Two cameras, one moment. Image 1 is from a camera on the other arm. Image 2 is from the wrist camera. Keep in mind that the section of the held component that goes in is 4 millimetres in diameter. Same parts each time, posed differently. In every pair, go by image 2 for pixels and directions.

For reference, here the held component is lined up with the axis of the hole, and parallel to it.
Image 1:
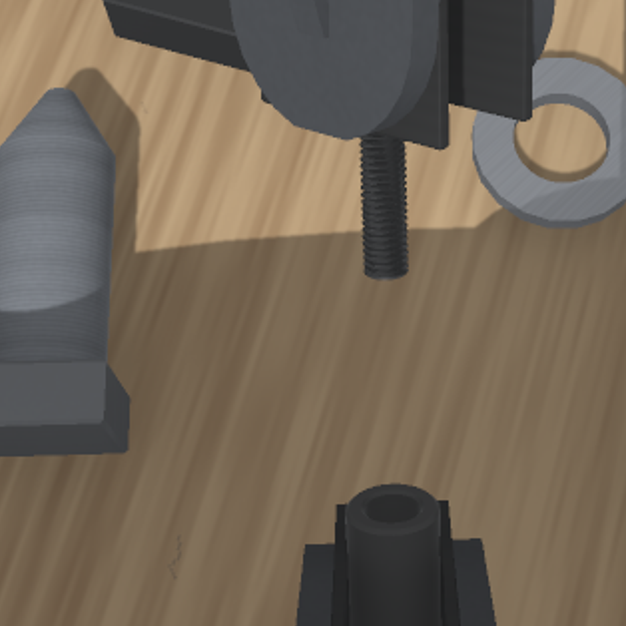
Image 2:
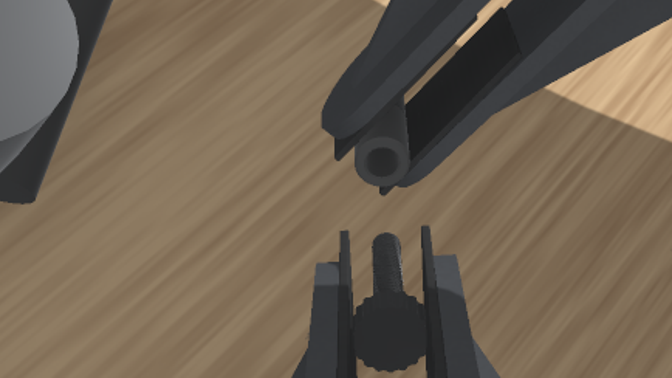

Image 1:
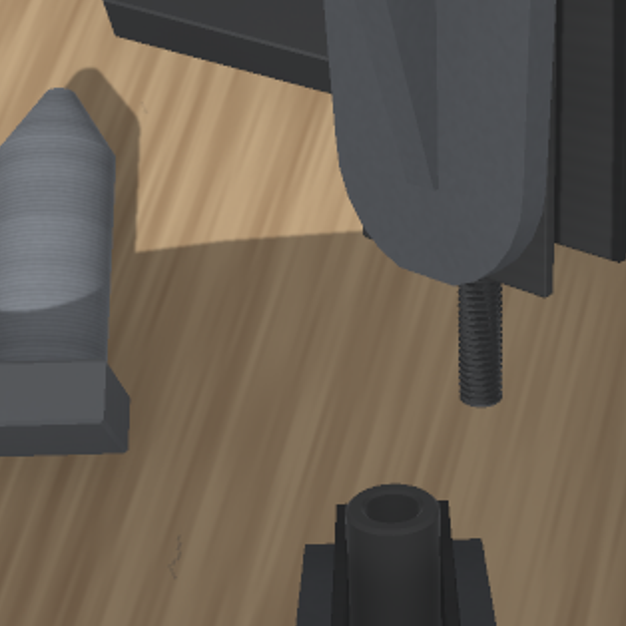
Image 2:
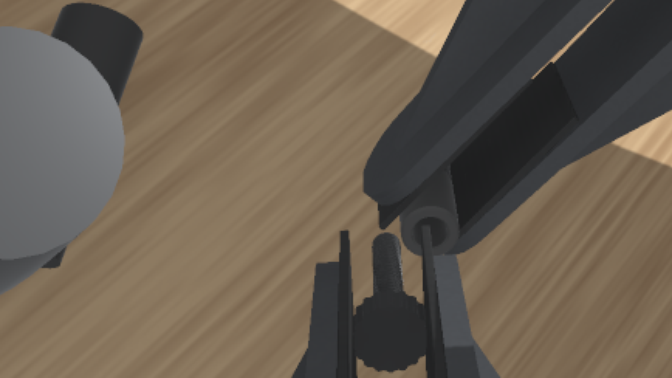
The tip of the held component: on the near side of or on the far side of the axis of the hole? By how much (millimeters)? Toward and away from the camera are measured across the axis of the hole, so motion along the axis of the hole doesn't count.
5 mm to the near side
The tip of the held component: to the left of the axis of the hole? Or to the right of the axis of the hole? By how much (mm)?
6 mm left
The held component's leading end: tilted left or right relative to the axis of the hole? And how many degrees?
0.0 deg
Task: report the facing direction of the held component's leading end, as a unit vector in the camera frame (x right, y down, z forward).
[-0.07, -0.32, 0.95]

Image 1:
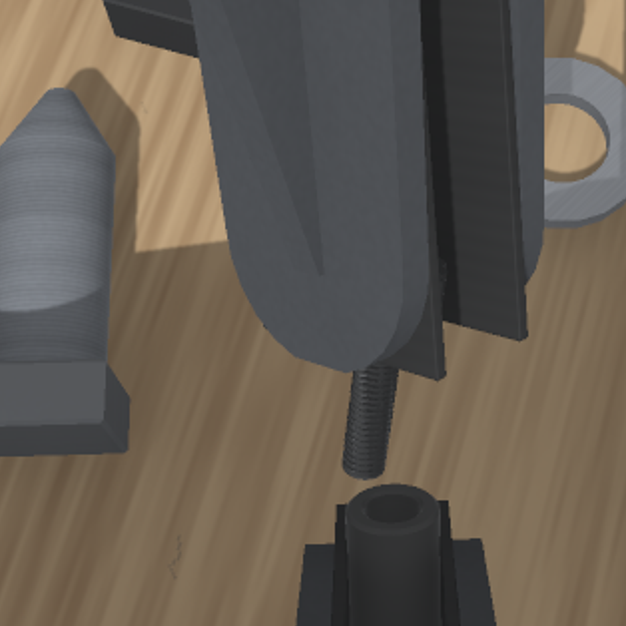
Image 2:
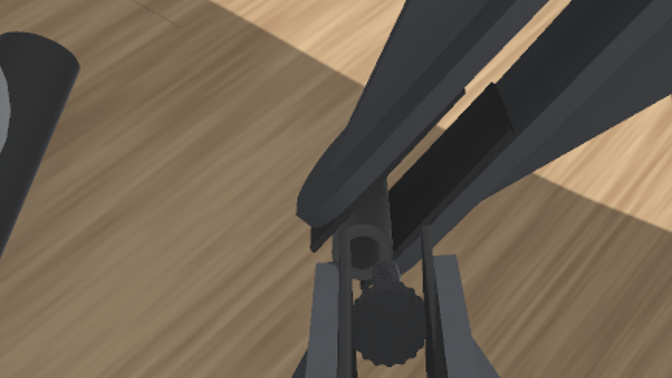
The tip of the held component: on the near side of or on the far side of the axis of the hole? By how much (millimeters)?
0 mm
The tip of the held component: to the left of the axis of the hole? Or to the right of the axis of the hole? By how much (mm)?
3 mm right
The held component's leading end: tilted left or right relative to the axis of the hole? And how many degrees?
0.6 deg right
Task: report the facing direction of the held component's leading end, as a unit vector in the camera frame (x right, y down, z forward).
[-0.06, -0.05, 1.00]

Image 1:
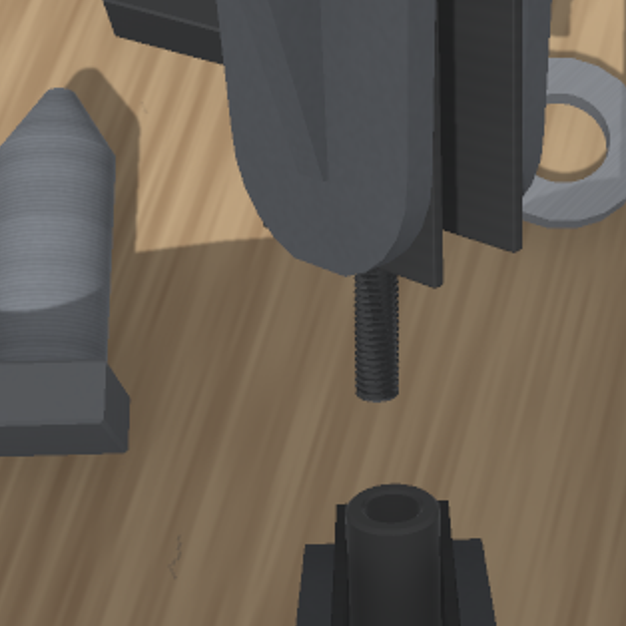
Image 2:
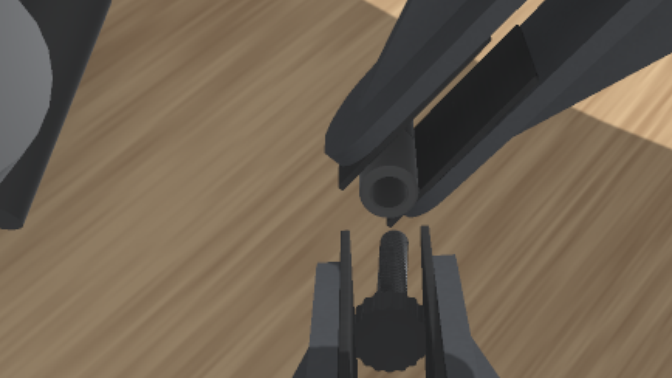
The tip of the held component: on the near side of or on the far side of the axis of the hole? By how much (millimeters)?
1 mm to the far side
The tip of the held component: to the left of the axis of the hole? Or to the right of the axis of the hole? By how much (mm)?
0 mm
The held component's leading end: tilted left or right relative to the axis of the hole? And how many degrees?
2.7 deg right
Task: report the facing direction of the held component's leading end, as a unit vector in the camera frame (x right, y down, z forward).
[-0.01, -0.34, 0.94]

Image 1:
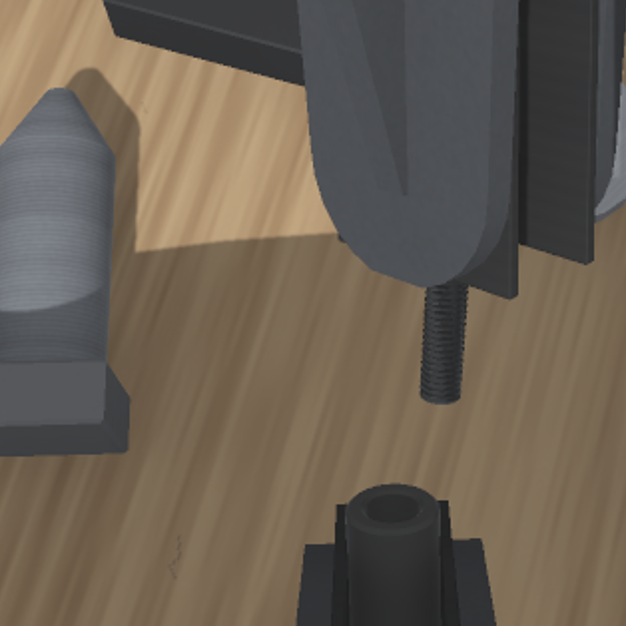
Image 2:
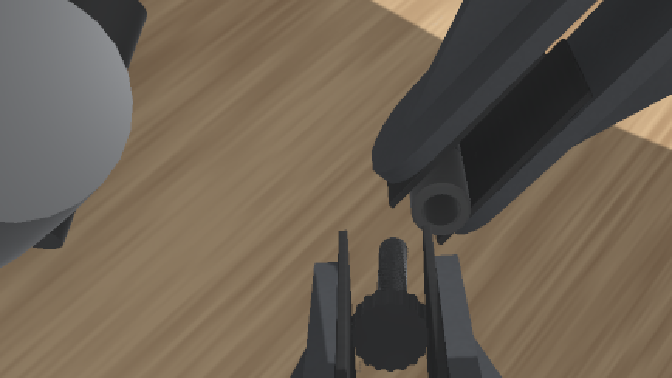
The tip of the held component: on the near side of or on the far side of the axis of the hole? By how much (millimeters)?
0 mm
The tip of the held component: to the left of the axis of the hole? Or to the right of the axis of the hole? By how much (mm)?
7 mm left
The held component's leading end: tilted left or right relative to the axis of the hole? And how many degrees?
2.6 deg right
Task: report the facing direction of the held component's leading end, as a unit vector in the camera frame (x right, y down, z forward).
[-0.02, -0.27, 0.96]
